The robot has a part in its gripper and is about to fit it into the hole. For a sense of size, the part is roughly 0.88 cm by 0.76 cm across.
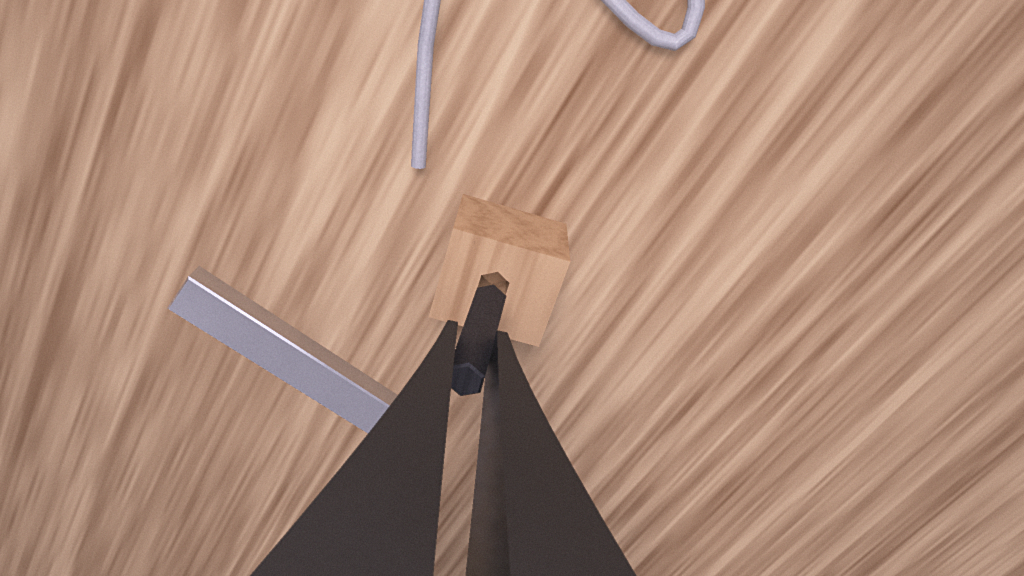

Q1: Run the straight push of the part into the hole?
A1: Not yet. Swing the part's tail end 5° to the right, pivoting on its tip. Roll it 3° clockwise, as seen from its tail end. Move the part 7.3 mm further from the camera. Then push it straight in.
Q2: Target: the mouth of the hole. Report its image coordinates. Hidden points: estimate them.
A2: [493, 286]
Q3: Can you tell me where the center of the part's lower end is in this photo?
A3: [490, 298]
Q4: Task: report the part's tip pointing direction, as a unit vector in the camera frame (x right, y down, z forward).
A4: [0.12, -0.46, 0.88]
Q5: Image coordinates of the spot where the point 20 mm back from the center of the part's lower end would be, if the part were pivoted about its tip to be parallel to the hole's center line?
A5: [484, 340]
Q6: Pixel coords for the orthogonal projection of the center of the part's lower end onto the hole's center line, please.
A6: [488, 323]
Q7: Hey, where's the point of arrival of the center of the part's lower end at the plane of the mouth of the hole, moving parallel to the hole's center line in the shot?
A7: [494, 263]
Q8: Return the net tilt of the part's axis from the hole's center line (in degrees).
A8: 5
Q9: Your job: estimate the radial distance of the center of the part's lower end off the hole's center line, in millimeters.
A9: 7.3
